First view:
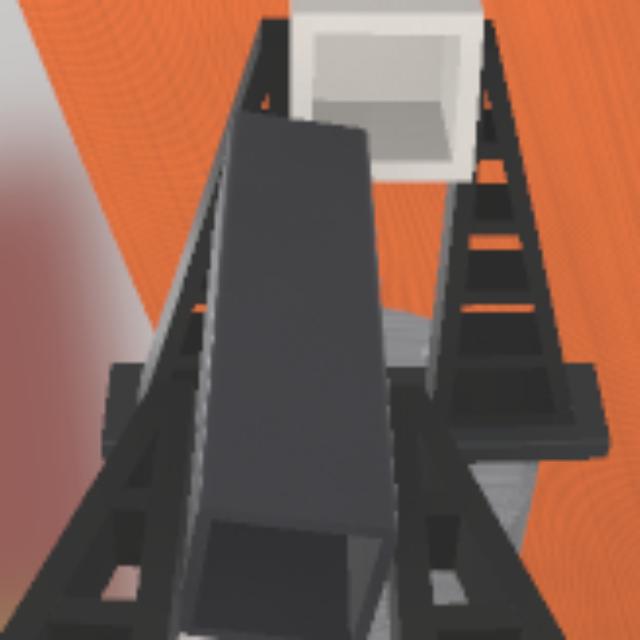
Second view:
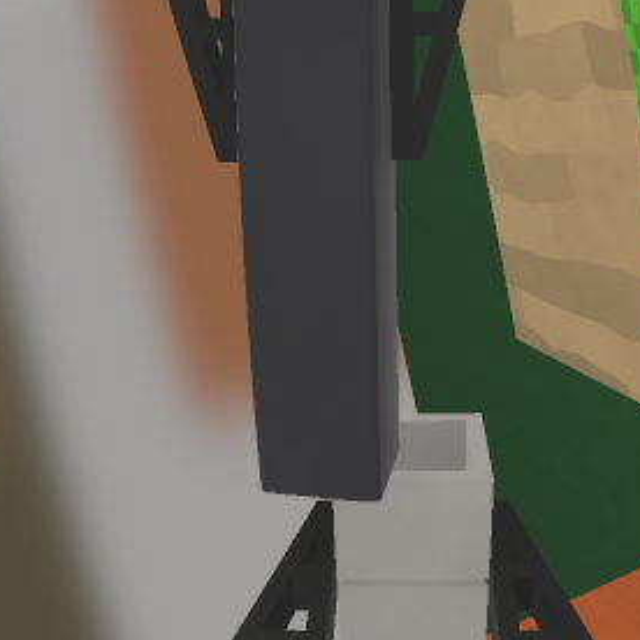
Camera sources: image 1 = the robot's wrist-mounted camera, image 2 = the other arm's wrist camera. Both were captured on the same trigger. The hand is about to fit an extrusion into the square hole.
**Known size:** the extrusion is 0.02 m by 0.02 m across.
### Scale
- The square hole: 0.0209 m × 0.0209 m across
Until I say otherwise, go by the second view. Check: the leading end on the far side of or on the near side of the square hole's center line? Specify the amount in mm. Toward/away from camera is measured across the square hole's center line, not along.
near side, 12 mm
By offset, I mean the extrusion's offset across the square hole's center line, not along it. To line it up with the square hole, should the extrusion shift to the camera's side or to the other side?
the other side
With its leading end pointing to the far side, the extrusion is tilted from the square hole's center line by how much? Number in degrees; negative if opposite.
1
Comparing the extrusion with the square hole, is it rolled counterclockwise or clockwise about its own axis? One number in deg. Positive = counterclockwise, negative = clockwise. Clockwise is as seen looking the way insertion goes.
-9
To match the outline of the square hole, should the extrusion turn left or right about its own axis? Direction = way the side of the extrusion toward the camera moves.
right
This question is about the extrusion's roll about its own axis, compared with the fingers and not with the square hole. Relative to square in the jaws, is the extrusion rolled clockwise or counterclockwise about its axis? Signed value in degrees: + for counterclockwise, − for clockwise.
-9
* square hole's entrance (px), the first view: (385, 100)
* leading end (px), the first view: (290, 177)
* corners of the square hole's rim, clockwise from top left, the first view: (314, 33), (461, 34), (452, 162), (311, 162)
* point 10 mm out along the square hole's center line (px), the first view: (389, 133)
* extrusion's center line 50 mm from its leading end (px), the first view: (287, 400)
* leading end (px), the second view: (332, 467)
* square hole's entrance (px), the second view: (412, 444)
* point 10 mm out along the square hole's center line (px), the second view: (412, 394)
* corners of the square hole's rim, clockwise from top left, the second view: (358, 420), (466, 420), (473, 470), (351, 470)
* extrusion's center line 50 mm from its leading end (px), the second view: (320, 175)
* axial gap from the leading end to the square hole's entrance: 1 mm
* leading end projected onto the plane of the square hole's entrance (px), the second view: (333, 475)
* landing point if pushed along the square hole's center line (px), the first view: (290, 172)
